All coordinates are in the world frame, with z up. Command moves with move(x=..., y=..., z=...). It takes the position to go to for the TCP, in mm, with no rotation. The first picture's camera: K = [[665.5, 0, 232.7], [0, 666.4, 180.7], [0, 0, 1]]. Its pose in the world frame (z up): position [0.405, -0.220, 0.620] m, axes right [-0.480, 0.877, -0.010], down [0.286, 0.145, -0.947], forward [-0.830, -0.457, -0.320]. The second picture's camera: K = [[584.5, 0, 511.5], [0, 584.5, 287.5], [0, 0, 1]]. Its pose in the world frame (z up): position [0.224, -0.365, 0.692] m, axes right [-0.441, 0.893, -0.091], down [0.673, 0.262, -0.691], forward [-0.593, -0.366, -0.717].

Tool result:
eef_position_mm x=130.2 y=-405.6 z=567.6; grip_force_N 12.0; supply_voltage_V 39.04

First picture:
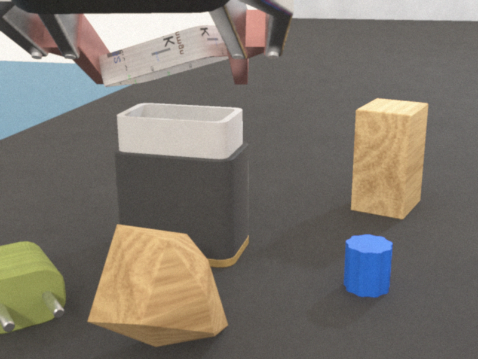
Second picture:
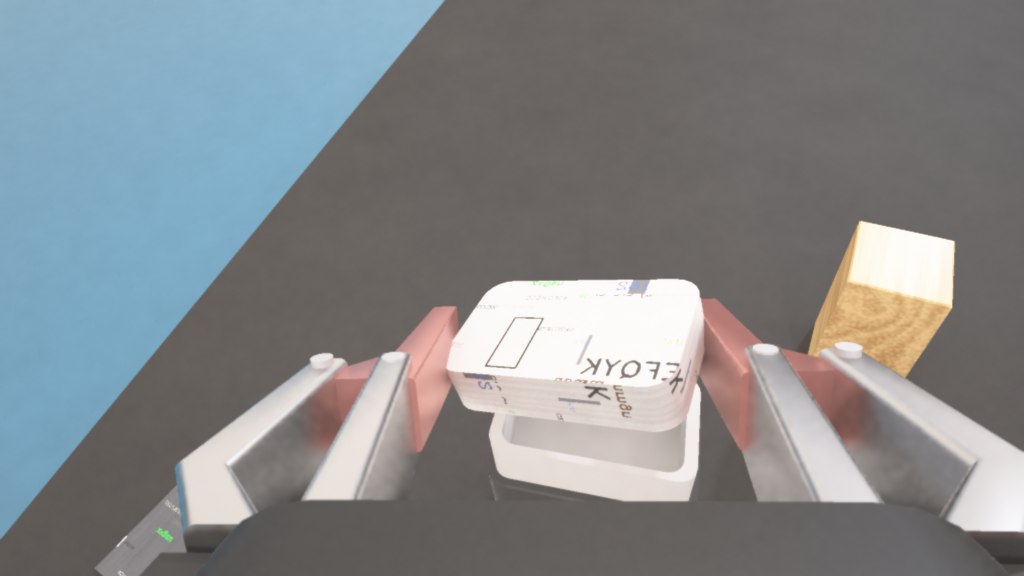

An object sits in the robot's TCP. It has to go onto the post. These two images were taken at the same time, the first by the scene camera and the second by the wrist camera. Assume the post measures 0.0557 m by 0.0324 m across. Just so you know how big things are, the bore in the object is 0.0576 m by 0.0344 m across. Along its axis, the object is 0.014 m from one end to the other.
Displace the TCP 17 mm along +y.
move(x=130.2, y=-388.6, z=567.6)
